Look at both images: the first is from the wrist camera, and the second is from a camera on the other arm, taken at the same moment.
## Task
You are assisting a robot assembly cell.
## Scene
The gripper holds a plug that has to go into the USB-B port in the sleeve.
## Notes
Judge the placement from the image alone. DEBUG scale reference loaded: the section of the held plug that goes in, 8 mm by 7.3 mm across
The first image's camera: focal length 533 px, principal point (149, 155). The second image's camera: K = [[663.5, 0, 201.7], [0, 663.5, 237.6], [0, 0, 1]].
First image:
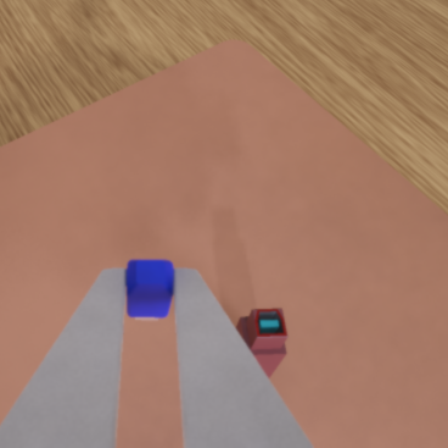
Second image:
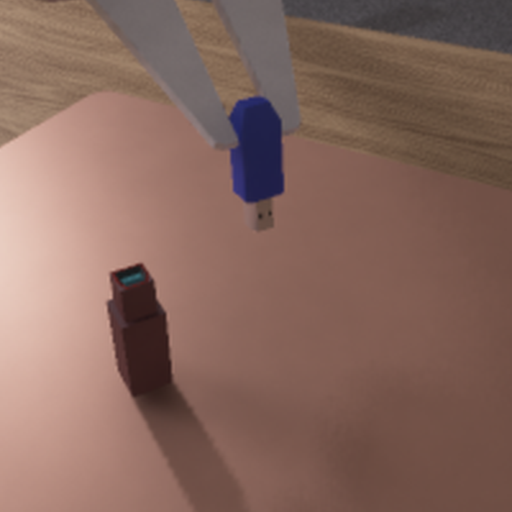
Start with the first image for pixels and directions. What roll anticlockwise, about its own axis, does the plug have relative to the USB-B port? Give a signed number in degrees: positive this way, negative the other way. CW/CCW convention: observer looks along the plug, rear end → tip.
-2

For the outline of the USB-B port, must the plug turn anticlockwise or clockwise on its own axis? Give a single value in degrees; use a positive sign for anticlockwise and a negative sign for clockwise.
2

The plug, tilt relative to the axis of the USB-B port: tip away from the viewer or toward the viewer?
Away

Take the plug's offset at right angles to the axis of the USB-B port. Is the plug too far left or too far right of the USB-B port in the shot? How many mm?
Left, 42 mm

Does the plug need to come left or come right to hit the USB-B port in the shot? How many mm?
Right, 42 mm

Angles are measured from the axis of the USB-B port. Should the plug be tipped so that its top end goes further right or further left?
left

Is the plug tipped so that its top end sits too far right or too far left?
right
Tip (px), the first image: (146, 309)
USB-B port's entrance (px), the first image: (269, 322)
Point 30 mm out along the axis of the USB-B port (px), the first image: (288, 288)
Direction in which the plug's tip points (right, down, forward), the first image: [-0.03, 0.50, 0.86]
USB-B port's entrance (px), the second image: (131, 276)
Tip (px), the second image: (260, 225)
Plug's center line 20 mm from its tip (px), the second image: (257, 169)
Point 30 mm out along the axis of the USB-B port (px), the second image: (120, 196)
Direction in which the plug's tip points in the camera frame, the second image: [0.10, 0.85, 0.51]
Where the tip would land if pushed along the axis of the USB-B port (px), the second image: (260, 241)
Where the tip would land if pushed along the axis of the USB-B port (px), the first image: (146, 316)
